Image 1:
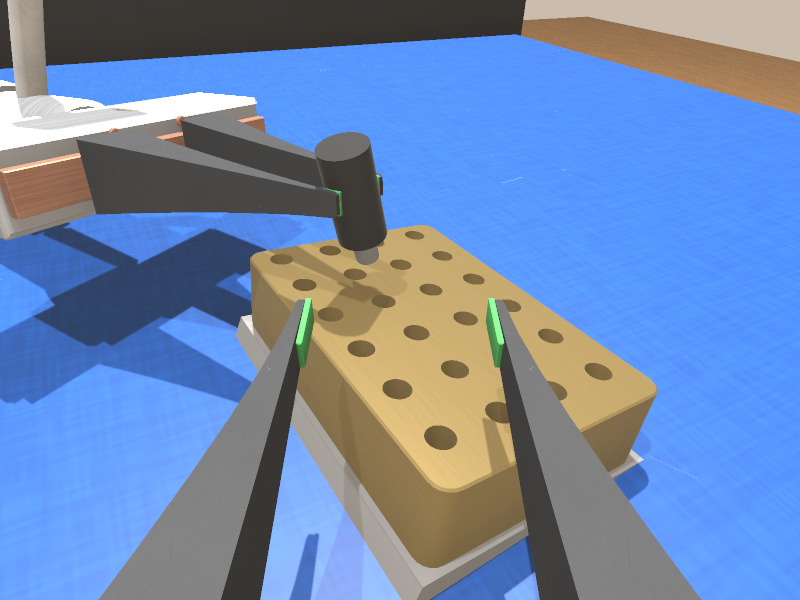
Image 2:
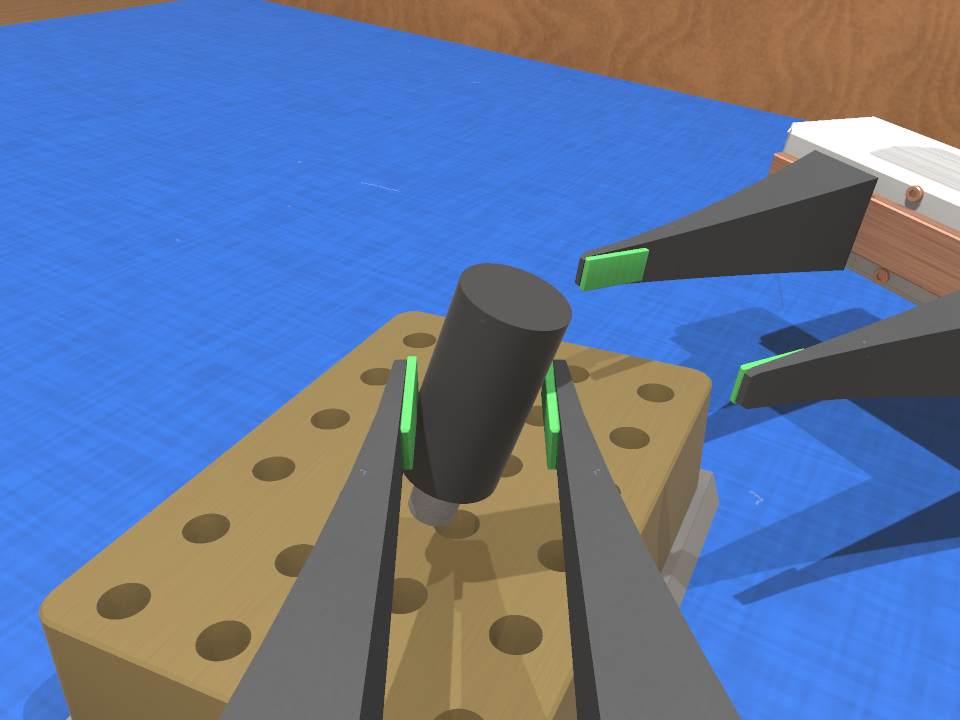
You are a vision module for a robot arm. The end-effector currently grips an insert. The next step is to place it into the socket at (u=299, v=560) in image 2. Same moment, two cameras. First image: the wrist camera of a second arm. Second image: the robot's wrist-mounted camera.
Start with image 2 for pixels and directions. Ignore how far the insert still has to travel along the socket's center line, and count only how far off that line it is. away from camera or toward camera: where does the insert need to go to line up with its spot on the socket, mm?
away from camera, 5.1 mm
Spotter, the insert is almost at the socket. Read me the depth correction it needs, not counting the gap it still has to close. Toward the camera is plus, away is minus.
-5.1 mm
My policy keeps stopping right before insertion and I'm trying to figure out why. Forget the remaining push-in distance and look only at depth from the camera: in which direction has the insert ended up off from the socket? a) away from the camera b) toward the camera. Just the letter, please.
b
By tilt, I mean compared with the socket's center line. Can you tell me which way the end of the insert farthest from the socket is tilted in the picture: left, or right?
Right
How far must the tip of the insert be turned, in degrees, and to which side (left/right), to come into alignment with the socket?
16.9 degrees, right
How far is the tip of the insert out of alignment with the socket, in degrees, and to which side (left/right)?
16.9 degrees, left
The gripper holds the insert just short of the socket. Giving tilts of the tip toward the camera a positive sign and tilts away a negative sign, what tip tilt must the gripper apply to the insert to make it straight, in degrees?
+8.2°
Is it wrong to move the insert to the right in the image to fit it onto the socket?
Yes
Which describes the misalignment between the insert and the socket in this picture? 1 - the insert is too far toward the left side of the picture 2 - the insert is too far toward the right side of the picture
2
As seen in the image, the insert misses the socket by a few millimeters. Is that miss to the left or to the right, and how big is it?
To the right, 26.0 mm
